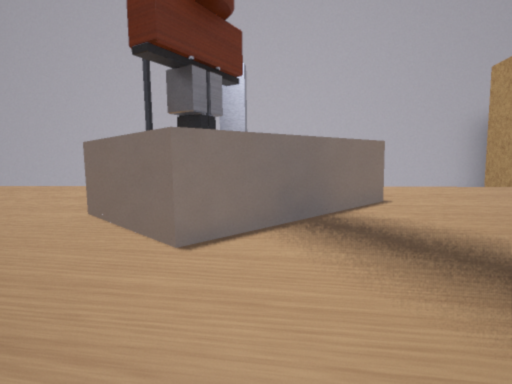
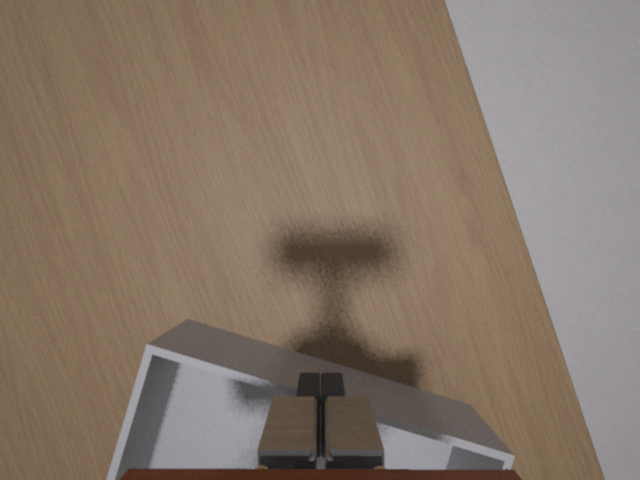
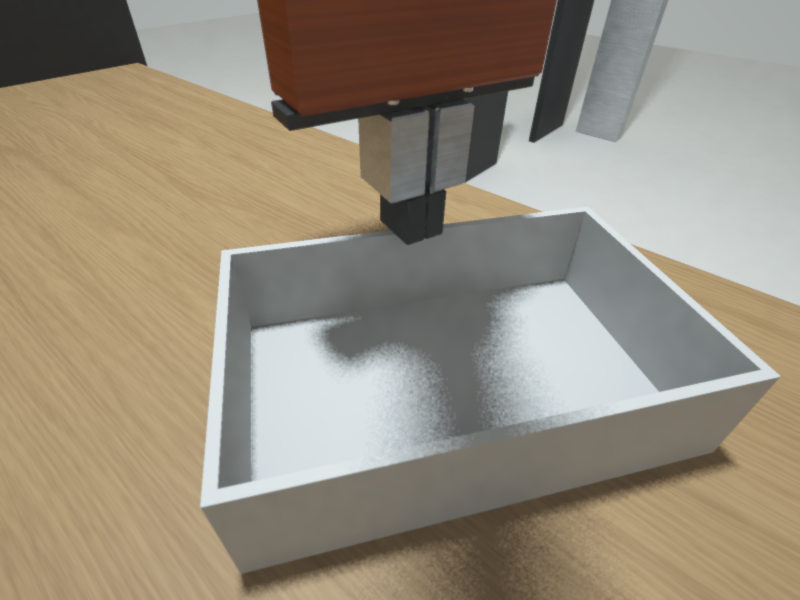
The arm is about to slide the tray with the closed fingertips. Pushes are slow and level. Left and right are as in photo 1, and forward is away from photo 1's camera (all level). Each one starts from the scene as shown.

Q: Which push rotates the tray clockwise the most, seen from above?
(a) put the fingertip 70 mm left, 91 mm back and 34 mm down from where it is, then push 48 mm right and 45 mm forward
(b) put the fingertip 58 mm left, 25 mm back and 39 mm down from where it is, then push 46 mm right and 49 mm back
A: (a)

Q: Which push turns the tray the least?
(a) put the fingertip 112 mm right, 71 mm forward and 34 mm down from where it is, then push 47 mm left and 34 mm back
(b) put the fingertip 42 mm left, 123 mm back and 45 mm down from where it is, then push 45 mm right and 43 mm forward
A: (b)

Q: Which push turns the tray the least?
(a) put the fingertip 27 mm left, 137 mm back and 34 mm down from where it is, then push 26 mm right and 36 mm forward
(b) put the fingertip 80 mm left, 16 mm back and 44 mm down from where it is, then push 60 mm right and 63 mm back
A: (a)

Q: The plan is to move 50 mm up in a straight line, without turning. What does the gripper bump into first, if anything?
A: Nothing

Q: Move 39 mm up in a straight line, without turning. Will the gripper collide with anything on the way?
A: No

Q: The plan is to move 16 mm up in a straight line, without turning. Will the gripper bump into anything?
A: No
